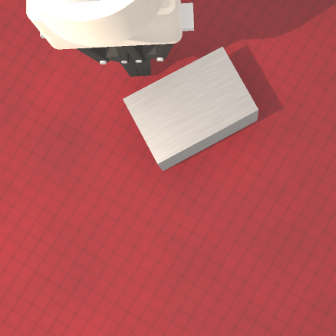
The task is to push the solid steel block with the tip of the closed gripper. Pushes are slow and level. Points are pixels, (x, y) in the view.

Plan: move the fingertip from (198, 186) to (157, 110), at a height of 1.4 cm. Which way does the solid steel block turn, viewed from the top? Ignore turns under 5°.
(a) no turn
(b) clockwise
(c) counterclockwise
b
